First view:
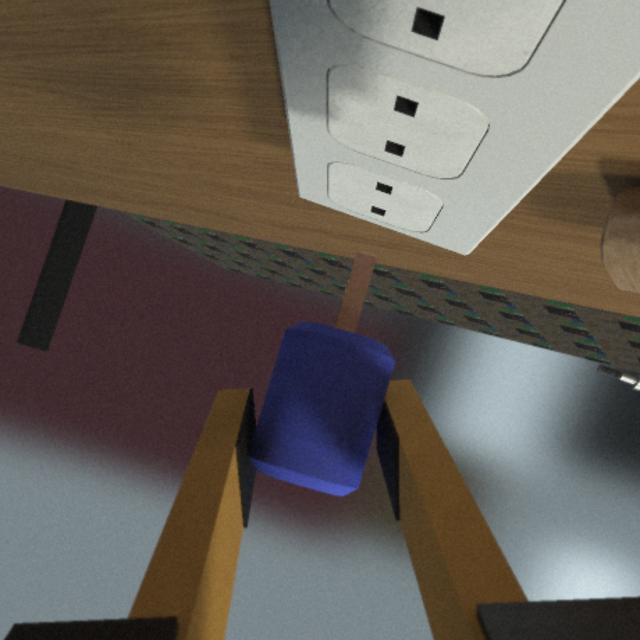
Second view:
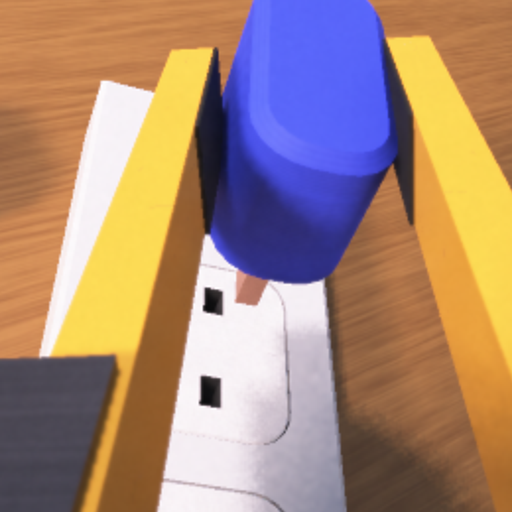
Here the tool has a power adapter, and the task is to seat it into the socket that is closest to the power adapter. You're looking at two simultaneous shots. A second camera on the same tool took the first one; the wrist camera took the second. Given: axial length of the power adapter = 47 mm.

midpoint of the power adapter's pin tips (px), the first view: [361, 269]
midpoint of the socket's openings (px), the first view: [399, 129]
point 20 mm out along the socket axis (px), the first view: [367, 218]
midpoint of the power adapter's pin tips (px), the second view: [247, 242]
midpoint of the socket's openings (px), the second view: [212, 344]
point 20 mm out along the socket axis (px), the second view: [242, 283]
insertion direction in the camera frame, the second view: [-0.33, 0.75, 0.57]
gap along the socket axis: 31 mm
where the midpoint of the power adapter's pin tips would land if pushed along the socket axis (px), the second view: [200, 338]
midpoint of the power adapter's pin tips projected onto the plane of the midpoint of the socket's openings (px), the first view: [410, 134]

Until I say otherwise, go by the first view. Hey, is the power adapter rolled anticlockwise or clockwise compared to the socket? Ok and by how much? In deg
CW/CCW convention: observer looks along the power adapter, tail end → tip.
clockwise, 1 degree

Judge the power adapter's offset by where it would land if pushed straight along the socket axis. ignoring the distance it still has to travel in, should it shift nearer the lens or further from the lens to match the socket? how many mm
nearer the lens, 1 mm

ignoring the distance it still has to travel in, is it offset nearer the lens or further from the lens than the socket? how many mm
further from the lens, 1 mm

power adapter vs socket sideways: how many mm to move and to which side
3 mm, left

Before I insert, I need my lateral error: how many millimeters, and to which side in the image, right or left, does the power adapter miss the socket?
3 mm, right

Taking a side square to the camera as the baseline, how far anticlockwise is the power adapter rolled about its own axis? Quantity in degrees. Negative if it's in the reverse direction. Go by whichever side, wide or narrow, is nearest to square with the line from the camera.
-1

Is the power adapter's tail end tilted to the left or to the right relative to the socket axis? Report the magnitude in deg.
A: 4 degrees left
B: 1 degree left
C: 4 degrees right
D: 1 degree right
C

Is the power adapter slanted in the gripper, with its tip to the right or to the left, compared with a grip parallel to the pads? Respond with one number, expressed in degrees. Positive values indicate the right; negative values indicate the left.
19

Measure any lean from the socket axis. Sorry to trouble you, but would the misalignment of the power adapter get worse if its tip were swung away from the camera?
Yes

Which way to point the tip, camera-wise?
Toward the camera.

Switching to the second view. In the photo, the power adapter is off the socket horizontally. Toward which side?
The left side

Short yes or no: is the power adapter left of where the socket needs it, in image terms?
Yes
